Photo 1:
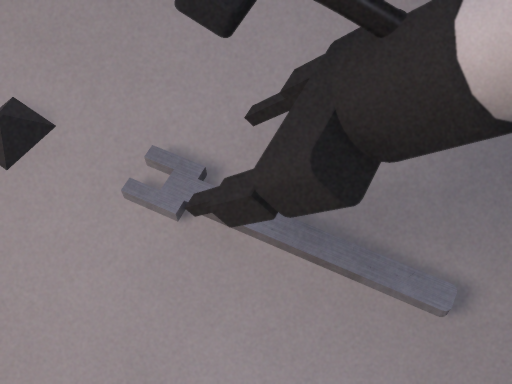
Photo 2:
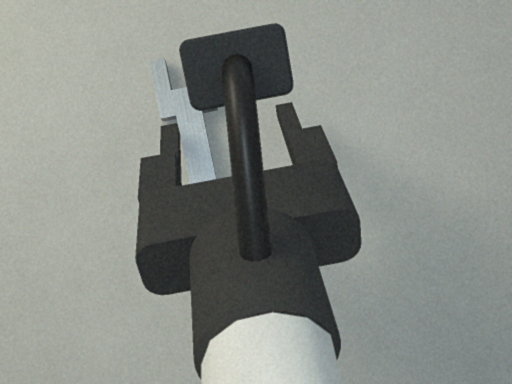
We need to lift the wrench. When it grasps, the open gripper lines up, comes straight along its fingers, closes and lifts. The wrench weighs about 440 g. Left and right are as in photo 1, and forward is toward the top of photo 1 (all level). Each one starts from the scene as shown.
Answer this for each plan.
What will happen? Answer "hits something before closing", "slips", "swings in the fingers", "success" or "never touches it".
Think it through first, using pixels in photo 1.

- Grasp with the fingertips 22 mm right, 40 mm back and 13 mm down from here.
Open fingertips: [231, 262] and [280, 179]
Their height above the table: 9 mm
Way in: clear.
The fingers overlap it by 7 mm from their tips.
Width at the pads: 18 mm
Once gripped, the pads press on it head-on.
Weight: about 440 g
Center of mass: [269, 226]
The pads can hold that.
Answer: success

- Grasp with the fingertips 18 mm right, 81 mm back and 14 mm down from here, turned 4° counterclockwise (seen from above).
Open fingertips: [227, 324] and [272, 230]
Their height above the table: 8 mm
Way in: a finger hits the wrench at [283, 231].
Answer: hits something before closing

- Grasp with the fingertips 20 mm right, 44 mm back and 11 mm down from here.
Open fingertips: [227, 266] and [277, 182]
Their height above the table: 11 mm
Way in: clear.
The fingers overlap it by 5 mm from their tips.
Width at the pads: 18 mm
Once gripped, the pads press on it head-on.
Weight: about 440 g
Center of mass: [269, 226]
The pads can hold that.
Answer: success

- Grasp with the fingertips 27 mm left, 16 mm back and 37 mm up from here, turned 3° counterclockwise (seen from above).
Open fingertips: [148, 192] and [202, 107]
Their height above the table: 58 mm
Way in: clear.
Between the pads: nothing. They close 58 mm short of it.
Answer: never touches it

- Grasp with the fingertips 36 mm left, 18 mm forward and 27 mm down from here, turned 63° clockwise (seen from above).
Open fingertips: [133, 160] and [226, 160]
Their height above the table: -6 mm
Way in: a finger hits the table at [128, 167].
Answer: hits something before closing
